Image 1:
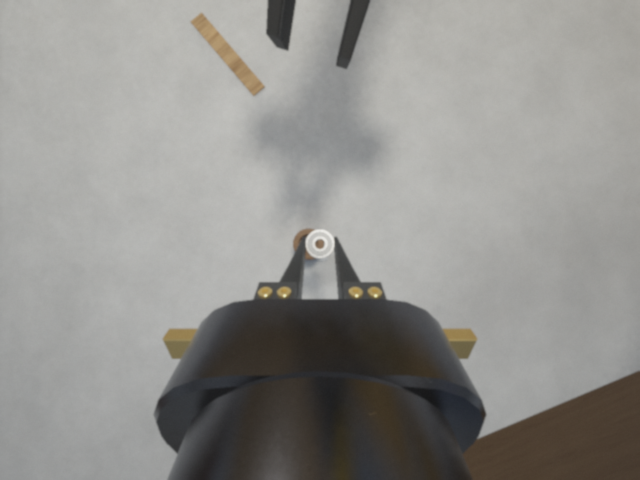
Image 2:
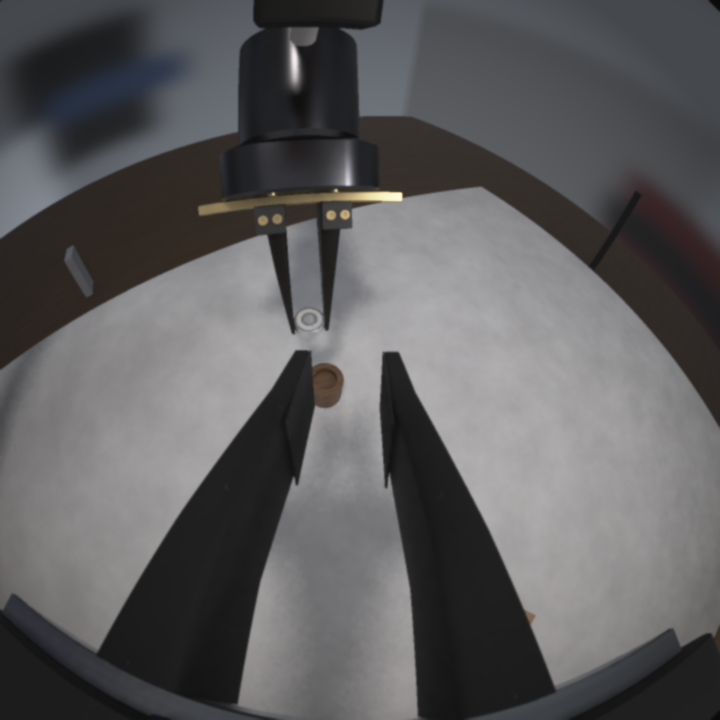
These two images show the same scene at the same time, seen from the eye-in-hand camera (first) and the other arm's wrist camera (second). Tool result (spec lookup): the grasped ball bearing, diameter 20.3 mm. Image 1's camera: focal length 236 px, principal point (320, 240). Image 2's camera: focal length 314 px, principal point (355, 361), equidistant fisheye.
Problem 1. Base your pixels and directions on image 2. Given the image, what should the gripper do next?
Shift the grasped ball bearing 13.3 mm right and 4.5 mm towards the camera. Then push it straight in.

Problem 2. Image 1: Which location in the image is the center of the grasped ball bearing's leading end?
(320, 244)

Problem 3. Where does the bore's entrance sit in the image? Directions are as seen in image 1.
(308, 243)

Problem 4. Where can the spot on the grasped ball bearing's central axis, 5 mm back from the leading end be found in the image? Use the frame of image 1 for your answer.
(320, 244)

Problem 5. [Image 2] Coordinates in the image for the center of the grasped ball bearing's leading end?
(309, 325)

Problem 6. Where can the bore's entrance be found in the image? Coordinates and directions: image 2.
(325, 378)

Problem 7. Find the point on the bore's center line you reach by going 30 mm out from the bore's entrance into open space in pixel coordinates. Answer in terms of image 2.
(326, 362)

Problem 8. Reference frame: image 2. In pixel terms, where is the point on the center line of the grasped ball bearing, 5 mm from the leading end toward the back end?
(309, 321)

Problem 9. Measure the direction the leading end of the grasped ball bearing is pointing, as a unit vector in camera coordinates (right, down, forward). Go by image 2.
[-0.11, 0.47, 0.88]

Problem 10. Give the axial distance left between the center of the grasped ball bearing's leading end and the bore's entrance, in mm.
71.9

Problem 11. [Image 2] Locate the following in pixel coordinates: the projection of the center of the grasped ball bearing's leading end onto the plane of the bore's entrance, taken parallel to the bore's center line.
(310, 373)

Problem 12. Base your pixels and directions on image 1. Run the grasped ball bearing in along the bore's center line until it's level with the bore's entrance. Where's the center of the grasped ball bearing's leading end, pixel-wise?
(320, 250)
